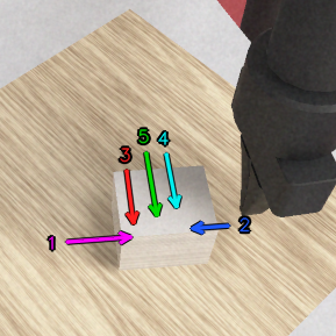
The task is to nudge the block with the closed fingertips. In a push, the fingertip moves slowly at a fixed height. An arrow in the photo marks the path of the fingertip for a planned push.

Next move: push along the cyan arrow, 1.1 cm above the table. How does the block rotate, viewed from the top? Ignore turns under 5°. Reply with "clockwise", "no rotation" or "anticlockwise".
clockwise
